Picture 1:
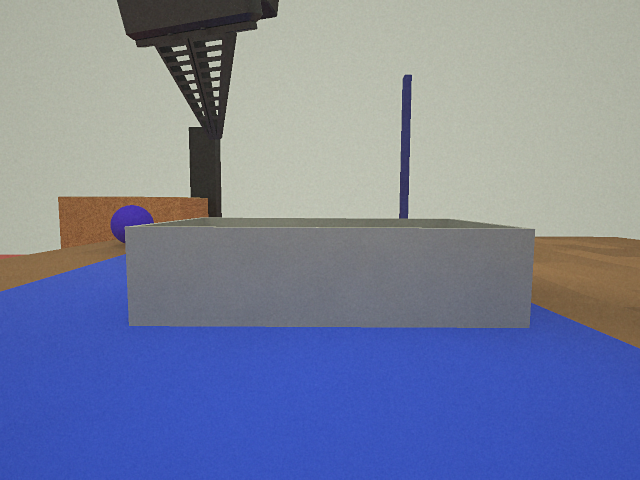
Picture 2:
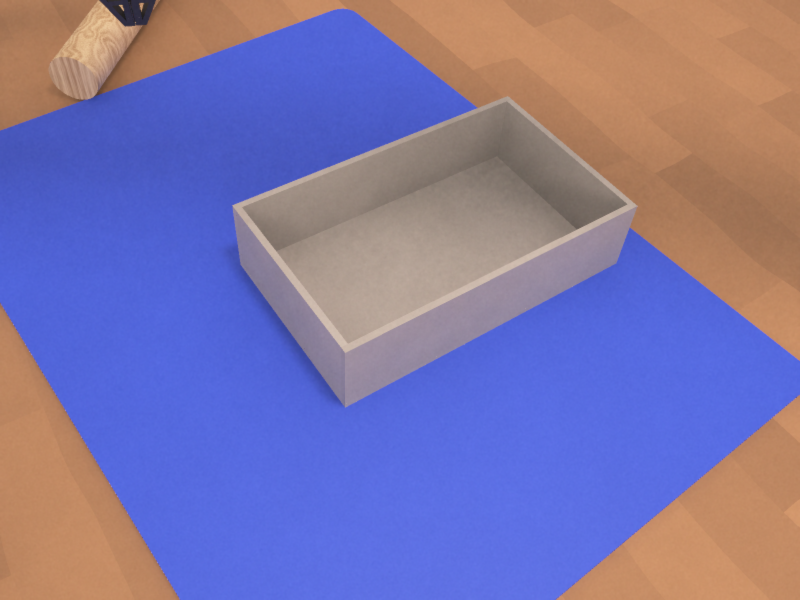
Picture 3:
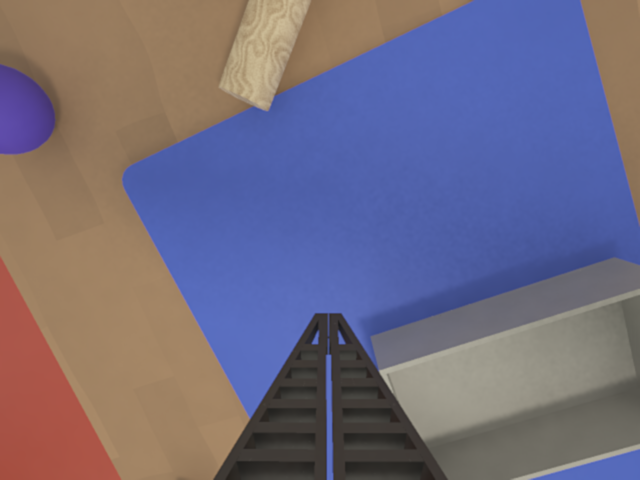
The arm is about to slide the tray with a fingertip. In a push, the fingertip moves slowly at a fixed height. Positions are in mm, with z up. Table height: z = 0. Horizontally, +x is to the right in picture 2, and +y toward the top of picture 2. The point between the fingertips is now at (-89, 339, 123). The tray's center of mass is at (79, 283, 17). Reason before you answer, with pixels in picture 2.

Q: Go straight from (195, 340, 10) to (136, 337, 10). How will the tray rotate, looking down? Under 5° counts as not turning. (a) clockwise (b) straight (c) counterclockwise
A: Center of mass: (433, 245)
Path: (606, 195) to (518, 195)
Looking along the push, its line passes 50 mm right of the center of mass.
Pushing on the right turns it counterclockwise.
Answer: c
